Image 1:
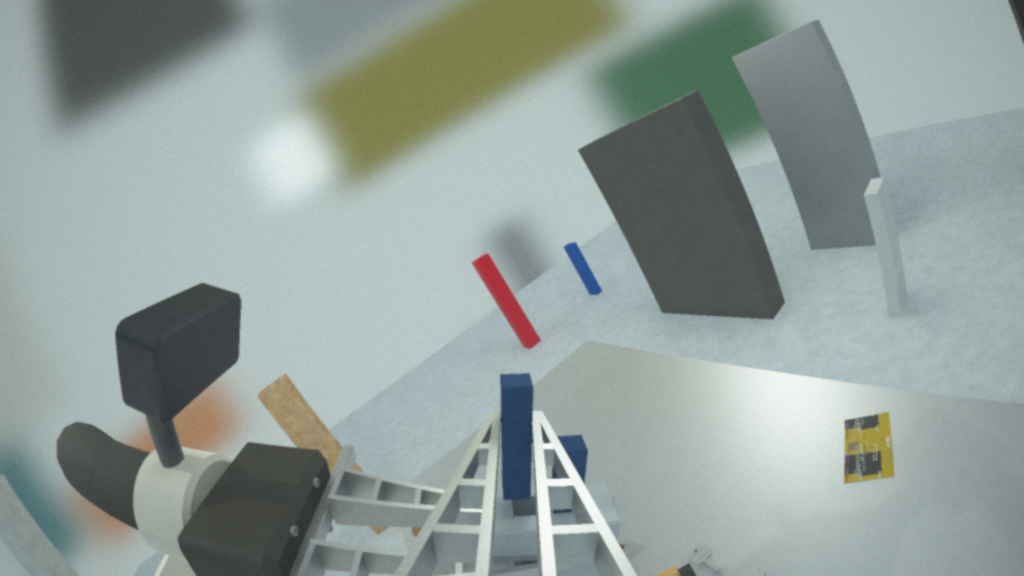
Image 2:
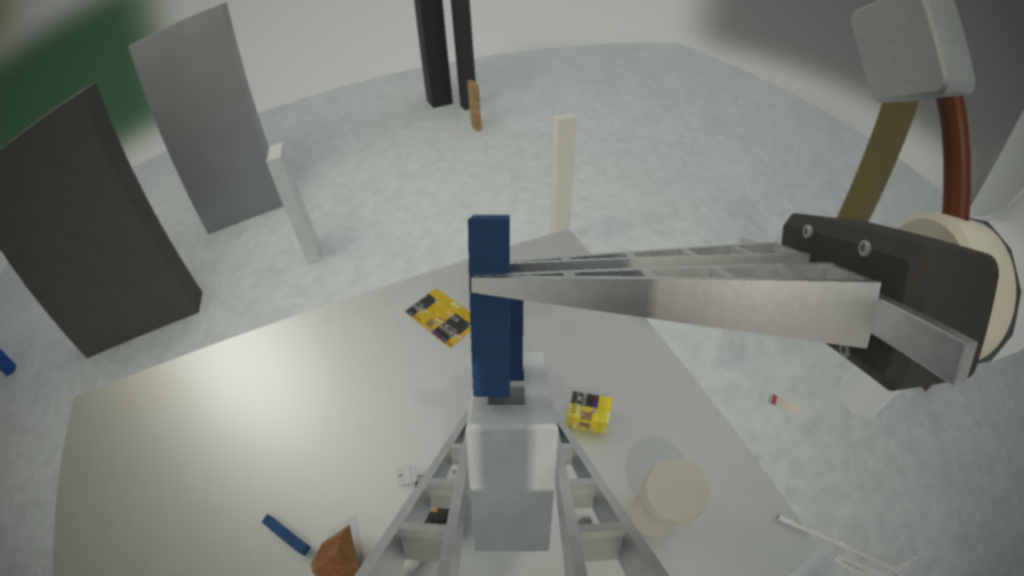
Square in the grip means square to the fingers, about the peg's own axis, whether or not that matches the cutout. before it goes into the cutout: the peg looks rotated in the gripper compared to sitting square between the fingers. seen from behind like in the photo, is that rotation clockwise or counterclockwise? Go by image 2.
counterclockwise
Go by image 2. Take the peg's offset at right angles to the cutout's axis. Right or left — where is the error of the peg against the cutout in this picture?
Left
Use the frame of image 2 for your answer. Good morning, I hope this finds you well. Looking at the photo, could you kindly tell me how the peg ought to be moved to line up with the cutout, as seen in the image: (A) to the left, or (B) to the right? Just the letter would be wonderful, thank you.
B
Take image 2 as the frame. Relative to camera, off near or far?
Near
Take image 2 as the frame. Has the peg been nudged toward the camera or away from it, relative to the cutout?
Toward it
